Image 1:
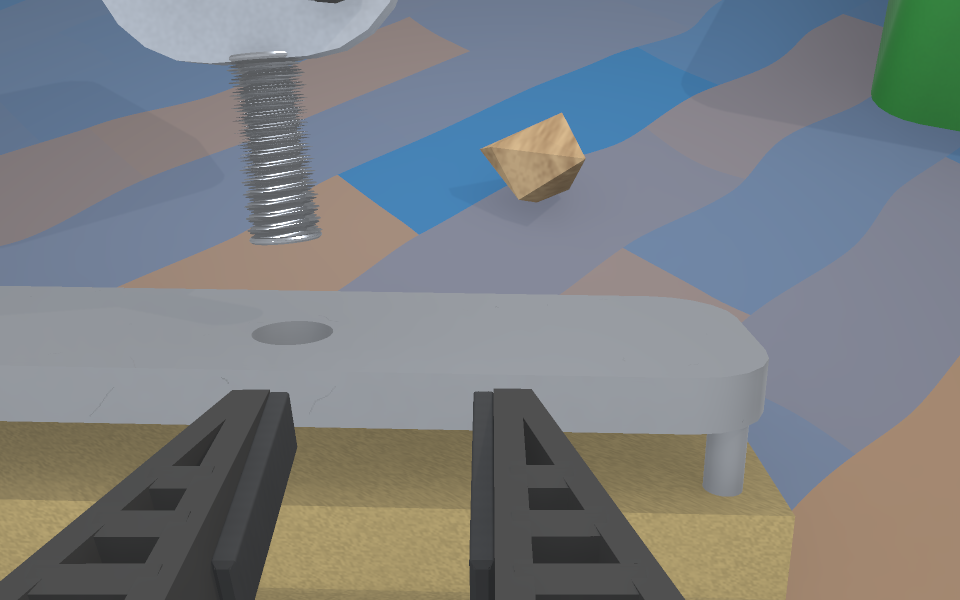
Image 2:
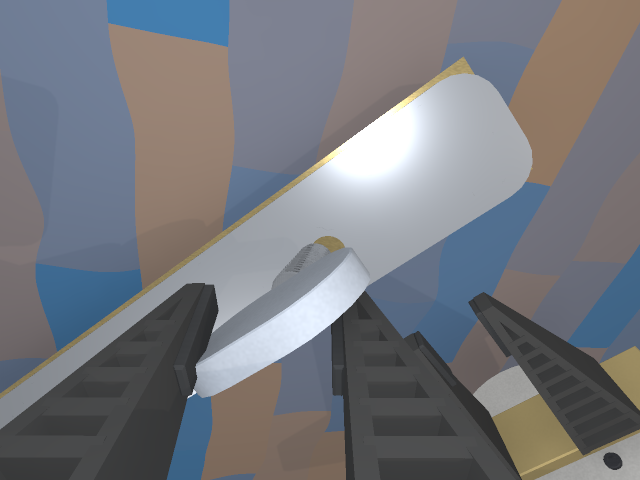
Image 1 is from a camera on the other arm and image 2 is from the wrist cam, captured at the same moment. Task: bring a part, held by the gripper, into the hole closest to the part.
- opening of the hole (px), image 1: [292, 332]
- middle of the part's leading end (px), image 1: [286, 239]
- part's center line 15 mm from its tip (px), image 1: [272, 126]
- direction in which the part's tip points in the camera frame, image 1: [0.07, 0.98, 0.21]
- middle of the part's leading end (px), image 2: [315, 260]
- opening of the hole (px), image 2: [328, 253]
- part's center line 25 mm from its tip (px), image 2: [291, 294]
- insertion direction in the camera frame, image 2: [0.10, -0.25, 0.96]
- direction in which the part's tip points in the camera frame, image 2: [0.20, -0.25, 0.95]
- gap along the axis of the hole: 12 mm
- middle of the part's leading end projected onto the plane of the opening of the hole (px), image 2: [320, 247]
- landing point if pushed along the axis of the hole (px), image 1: [290, 326]

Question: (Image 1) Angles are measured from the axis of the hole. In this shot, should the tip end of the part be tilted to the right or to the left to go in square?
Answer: It should be tilted to the left.

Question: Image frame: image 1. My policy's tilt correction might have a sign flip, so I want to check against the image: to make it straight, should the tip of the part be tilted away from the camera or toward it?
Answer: The tip should be tilted away from the camera.

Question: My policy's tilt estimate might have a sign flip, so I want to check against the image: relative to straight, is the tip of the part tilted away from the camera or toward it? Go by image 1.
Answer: The tip is tilted toward the camera.

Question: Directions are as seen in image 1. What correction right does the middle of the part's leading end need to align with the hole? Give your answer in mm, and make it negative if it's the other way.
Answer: 0

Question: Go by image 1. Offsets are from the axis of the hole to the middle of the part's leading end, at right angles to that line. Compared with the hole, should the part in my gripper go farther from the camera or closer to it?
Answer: It should go closer to the camera.

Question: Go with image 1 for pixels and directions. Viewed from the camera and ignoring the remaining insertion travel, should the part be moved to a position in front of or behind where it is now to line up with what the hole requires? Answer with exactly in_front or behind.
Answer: in_front

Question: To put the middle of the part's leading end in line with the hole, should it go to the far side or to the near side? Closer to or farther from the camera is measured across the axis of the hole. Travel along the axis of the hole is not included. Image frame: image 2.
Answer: far side

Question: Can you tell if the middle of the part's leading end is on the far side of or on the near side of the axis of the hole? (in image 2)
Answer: near side
